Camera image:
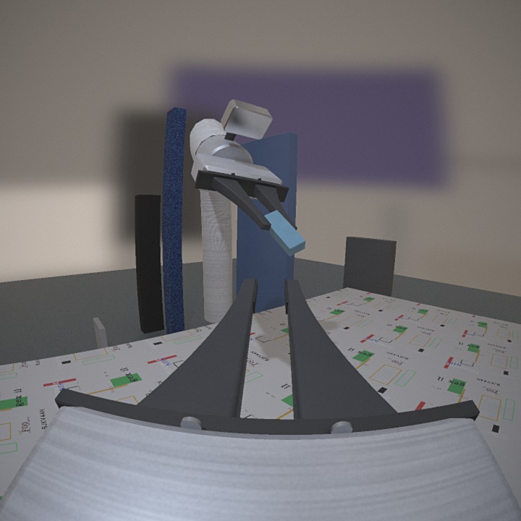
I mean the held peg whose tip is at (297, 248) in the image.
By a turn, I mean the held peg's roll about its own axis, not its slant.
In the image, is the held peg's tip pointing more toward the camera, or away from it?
toward
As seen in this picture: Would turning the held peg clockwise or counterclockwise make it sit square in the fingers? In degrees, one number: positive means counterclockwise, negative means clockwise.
-28
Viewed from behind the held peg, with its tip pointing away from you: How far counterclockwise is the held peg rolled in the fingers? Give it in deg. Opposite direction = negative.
-28
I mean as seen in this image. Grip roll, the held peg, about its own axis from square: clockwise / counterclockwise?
counterclockwise
